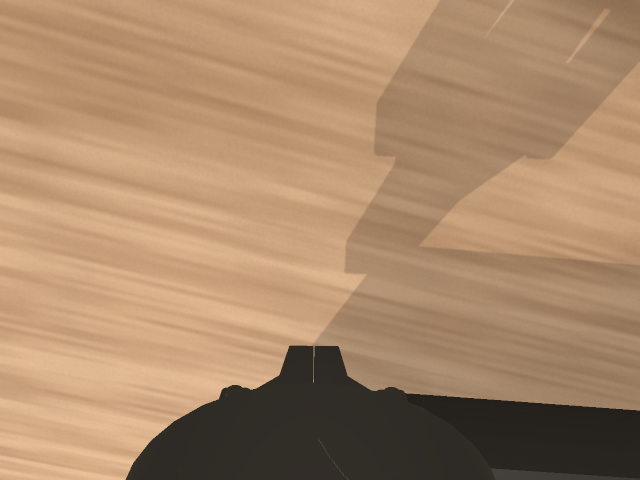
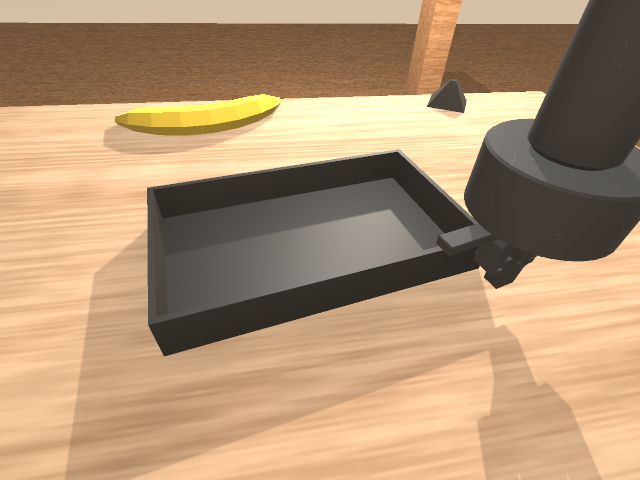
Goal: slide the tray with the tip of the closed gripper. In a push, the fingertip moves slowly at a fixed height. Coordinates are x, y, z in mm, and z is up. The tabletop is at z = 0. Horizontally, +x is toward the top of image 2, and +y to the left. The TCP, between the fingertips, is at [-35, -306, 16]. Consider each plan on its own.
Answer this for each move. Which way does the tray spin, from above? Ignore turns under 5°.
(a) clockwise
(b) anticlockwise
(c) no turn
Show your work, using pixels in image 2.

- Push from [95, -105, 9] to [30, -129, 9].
Center of mass: [310, 234]
Path: [229, 173] to [243, 217]
Looking along the push, its line passes 44 mm right of the center of mass.
Pushing on the right turns it counterclockwise.
Answer: b

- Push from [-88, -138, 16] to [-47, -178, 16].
Center of mass: [310, 234]
Path: [224, 347] to [301, 289]
Looking along the push, its line passes 39 mm right of the center of mass.
The fingertip meets that side 64° from head-on, so it slides along it, and the force ends up near the center of mass.
Answer: c

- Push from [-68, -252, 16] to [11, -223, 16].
Center of mass: [310, 234]
Path: [428, 319] to [365, 229]
Looking along the push, its line passes 38 mm right of the center of mass.
Pushing on the right turns it counterclockwise.
Answer: b
